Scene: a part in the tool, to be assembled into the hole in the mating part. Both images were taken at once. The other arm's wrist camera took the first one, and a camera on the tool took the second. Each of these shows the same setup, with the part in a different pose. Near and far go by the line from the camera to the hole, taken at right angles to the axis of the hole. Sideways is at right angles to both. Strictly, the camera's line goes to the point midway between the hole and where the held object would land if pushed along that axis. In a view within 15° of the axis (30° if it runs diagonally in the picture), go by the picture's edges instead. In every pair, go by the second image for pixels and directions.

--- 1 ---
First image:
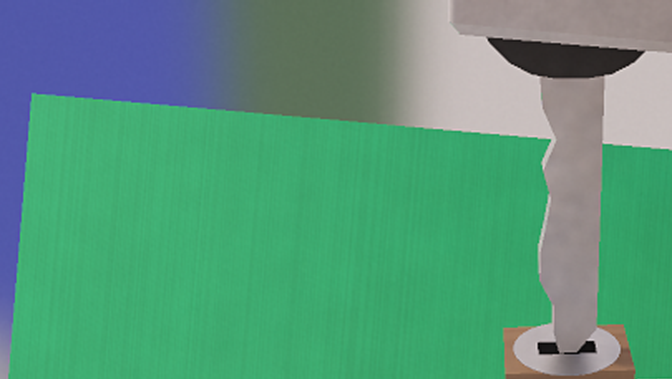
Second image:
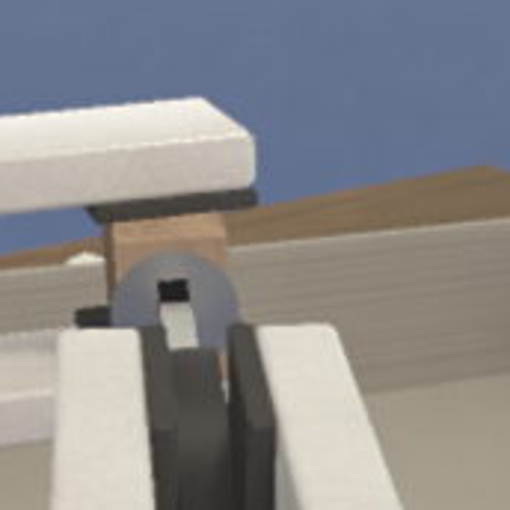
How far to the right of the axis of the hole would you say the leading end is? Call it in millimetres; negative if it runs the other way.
0.0
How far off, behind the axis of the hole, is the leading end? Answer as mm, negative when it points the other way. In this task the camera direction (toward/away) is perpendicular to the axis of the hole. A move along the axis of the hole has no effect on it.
0.0
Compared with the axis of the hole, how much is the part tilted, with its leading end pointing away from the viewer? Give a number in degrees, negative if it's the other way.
0
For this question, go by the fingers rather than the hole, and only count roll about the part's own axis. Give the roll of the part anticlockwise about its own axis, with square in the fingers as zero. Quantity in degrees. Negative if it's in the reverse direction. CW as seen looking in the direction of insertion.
3
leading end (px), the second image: (174, 313)
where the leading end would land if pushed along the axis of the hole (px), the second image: (174, 312)
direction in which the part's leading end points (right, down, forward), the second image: [-0.05, -0.34, 0.94]

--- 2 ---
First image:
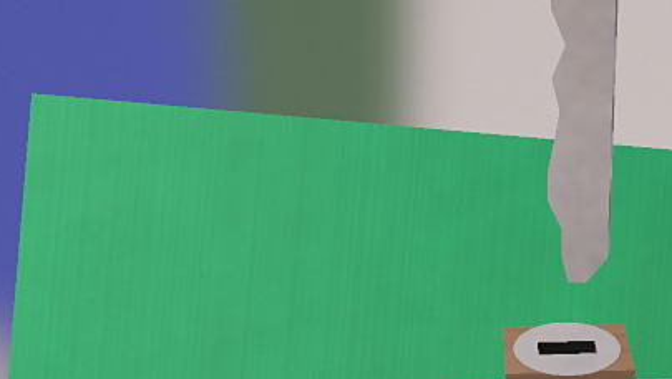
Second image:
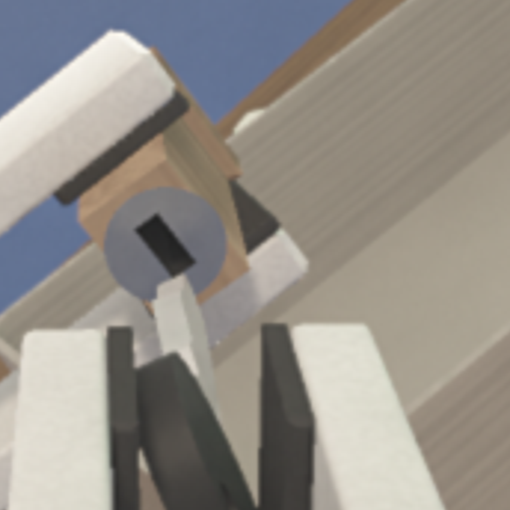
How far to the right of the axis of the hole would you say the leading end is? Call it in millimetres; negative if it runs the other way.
0.5
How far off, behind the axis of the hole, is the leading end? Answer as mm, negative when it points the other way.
1.1
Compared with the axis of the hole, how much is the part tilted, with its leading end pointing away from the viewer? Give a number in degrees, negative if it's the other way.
0
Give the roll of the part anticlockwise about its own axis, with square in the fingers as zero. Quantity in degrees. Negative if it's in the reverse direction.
25
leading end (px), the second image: (175, 288)
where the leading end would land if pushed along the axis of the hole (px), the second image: (171, 255)
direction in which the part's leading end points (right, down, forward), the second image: [-0.05, -0.40, 0.91]

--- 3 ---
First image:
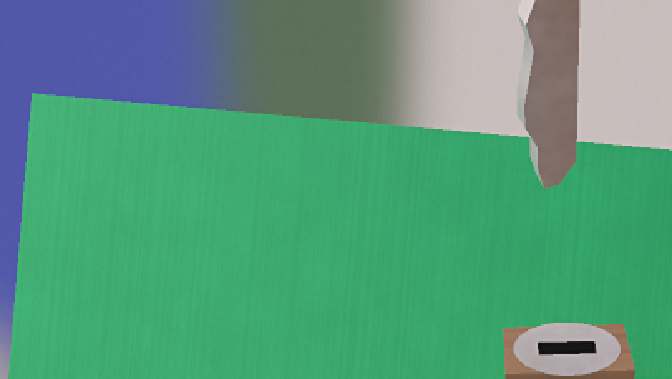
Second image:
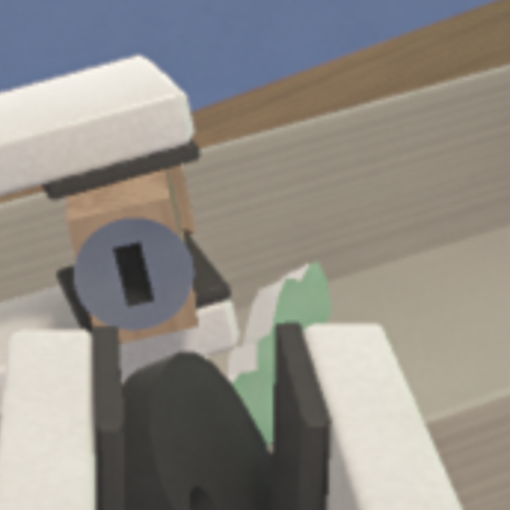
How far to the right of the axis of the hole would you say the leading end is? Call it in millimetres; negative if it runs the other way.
17.0
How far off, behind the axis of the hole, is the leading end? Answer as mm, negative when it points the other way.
-1.4
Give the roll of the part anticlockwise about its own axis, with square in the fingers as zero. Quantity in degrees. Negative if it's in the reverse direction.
30
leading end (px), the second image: (309, 275)
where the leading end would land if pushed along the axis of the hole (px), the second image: (292, 227)
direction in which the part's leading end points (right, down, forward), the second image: [0.27, -0.43, 0.86]

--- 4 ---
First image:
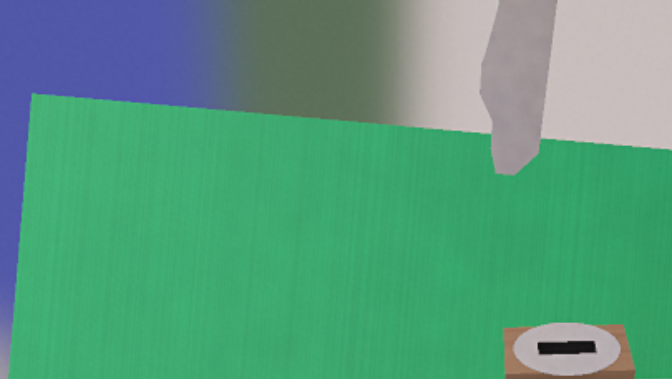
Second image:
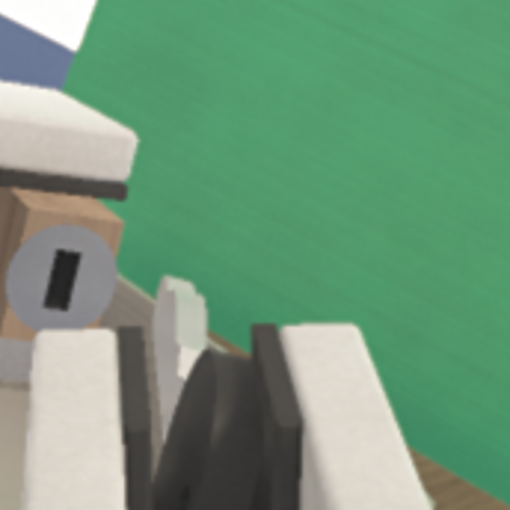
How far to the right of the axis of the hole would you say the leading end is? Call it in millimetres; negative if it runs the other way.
4.9
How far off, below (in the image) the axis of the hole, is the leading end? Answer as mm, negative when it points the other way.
-5.4
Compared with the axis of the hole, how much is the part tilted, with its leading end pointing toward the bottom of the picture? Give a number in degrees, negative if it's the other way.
-1
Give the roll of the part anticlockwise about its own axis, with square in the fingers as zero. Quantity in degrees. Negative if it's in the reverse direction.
-17
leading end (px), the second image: (173, 288)
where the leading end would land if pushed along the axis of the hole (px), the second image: (104, 227)
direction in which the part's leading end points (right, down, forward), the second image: [-0.05, -0.40, 0.91]

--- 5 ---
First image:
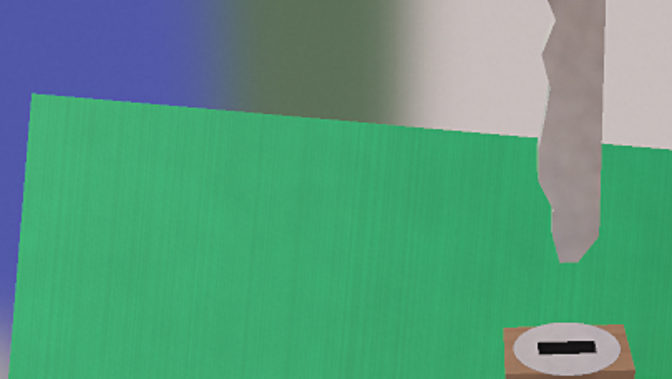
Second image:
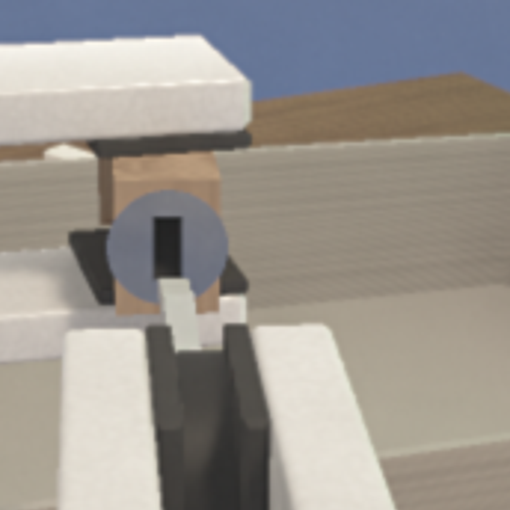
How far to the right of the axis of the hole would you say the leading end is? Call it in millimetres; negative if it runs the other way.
0.0
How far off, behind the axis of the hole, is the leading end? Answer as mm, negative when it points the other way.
0.0
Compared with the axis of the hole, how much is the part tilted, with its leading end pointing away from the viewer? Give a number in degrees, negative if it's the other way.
0
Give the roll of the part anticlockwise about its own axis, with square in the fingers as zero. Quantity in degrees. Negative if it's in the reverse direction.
0
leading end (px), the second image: (173, 288)
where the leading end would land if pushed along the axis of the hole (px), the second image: (167, 248)
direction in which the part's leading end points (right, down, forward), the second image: [-0.05, -0.40, 0.91]

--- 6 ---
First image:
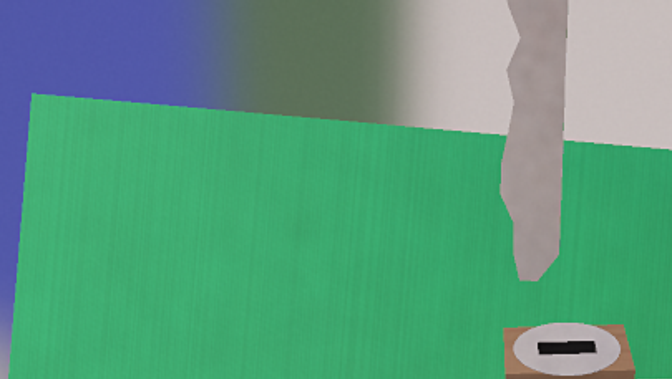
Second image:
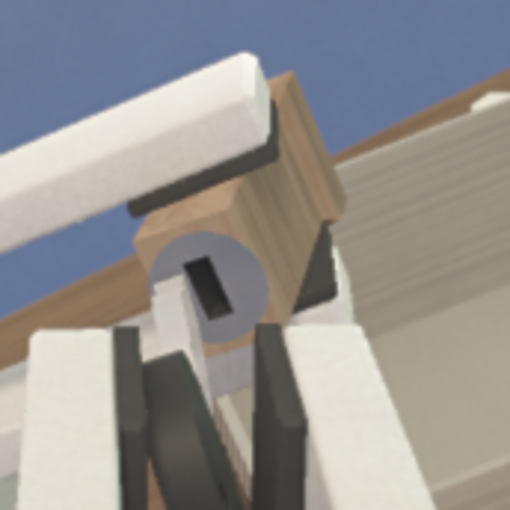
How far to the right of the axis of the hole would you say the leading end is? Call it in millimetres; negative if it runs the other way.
-3.2
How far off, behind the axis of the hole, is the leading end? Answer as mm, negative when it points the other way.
-2.8
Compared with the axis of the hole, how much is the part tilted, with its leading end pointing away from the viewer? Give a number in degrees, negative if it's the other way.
9
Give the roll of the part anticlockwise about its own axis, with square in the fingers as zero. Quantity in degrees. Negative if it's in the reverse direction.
19
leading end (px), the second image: (172, 288)
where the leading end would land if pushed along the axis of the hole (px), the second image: (190, 251)
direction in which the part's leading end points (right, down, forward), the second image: [-0.05, -0.40, 0.91]
